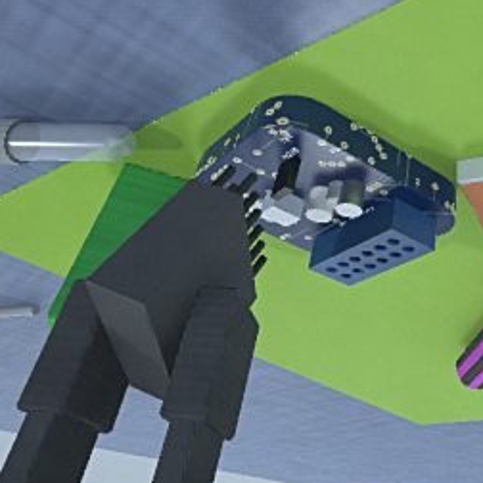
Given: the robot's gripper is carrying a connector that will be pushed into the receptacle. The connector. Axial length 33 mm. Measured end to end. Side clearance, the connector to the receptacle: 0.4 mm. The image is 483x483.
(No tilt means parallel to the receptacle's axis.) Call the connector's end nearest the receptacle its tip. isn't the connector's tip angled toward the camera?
no

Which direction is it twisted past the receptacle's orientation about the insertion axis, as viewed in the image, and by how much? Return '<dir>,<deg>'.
counterclockwise,41.4

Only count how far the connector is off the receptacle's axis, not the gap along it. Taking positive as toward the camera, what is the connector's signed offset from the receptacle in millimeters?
+23.3 mm

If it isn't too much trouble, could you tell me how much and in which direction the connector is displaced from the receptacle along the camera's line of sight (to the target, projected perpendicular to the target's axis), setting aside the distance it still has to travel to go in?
23.3 mm toward the camera

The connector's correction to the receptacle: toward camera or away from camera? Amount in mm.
Away from camera, 23.3 mm.

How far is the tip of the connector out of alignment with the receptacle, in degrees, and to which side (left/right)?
18.9 degrees, right

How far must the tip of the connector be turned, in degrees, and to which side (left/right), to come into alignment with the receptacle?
18.9 degrees, left

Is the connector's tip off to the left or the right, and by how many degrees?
The right, 18.9°

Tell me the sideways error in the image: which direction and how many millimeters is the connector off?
Left, 29.6 mm

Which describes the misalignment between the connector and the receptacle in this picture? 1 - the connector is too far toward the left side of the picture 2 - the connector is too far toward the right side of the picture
1

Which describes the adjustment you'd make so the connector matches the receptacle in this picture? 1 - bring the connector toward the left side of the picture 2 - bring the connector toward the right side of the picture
2
